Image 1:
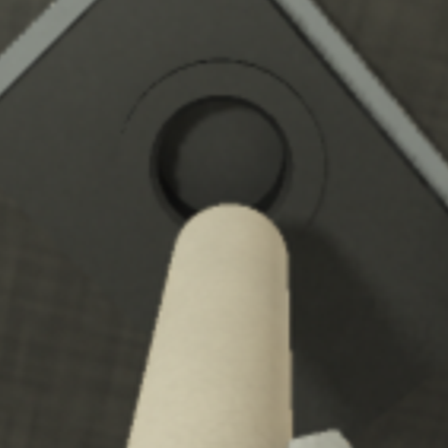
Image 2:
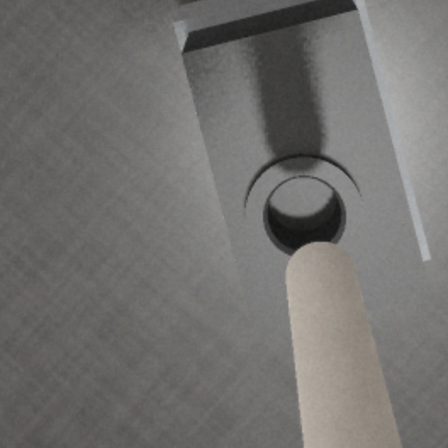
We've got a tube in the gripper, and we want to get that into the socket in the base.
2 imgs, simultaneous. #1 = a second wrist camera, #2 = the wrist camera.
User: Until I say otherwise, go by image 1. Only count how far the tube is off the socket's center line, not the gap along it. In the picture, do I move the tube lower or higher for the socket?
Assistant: Move it higher in the picture.
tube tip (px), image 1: [230, 261]
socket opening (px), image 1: [221, 169]
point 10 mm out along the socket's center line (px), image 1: [221, 186]
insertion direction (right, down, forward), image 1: [-0.03, -0.46, 0.89]
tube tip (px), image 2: [320, 275]
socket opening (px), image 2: [304, 217]
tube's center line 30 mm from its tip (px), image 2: [344, 401]
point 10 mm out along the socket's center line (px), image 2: [307, 241]
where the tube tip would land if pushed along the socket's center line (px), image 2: [310, 199]
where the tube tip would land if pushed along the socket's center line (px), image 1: [227, 201]
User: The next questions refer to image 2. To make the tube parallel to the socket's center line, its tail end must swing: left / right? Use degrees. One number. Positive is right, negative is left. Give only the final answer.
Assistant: -2
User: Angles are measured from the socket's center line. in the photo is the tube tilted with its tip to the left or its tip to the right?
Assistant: left
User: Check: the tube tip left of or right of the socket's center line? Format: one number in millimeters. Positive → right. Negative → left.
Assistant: 1.9
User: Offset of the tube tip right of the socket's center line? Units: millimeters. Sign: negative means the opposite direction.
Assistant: 1.9
